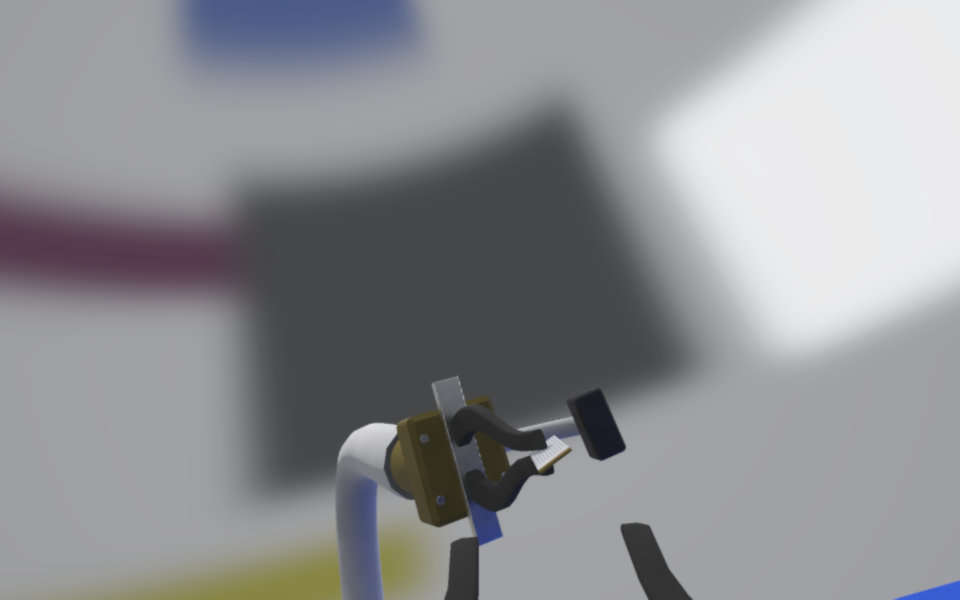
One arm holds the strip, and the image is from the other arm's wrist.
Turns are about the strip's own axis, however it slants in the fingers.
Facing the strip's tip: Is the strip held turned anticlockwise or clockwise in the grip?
anticlockwise
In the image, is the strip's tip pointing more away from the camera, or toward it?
toward
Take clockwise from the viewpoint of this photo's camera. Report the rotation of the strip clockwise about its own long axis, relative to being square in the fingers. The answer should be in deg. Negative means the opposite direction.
-19
